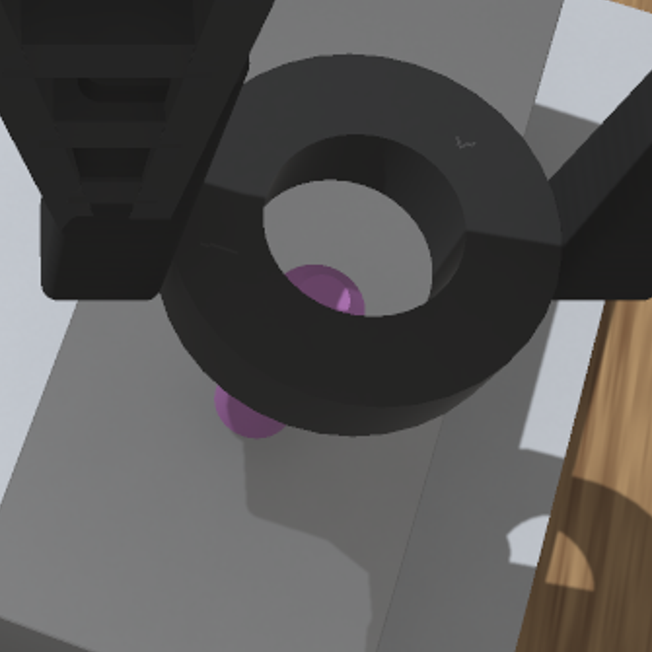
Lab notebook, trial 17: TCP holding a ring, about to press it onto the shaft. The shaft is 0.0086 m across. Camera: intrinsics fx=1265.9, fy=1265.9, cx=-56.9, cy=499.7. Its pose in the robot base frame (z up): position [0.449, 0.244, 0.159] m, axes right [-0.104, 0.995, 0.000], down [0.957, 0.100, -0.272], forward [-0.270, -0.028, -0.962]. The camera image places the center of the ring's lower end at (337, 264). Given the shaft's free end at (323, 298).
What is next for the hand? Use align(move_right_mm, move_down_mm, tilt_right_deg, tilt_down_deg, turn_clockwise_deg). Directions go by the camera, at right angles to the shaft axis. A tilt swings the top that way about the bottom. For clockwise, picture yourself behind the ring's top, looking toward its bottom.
align(1.0, -0.3, 0, 0, 0)
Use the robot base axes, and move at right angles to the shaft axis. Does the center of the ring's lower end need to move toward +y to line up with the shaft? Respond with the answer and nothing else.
Yes
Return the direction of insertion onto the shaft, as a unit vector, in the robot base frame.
[0.00, 0.00, -1.00]
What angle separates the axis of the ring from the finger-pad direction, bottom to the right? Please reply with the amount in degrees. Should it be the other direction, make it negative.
0.3
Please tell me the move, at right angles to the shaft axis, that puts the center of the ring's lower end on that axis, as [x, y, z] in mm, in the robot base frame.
[-0.4, 1.0, 0.0]
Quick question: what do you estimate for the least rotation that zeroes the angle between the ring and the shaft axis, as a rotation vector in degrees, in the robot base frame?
[0, 0, 0]
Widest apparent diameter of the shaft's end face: 53 px
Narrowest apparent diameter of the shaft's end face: 47 px
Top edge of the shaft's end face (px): (321, 274)
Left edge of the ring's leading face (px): (155, 264)
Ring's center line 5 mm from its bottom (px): (356, 235)
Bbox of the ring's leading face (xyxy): [155, 104, 520, 437]
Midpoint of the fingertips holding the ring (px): (344, 249)
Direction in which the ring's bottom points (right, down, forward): [0.01, 0.27, 0.96]
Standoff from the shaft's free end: 7.3 mm
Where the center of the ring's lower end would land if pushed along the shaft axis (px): (312, 301)
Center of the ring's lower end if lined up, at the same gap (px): (349, 261)
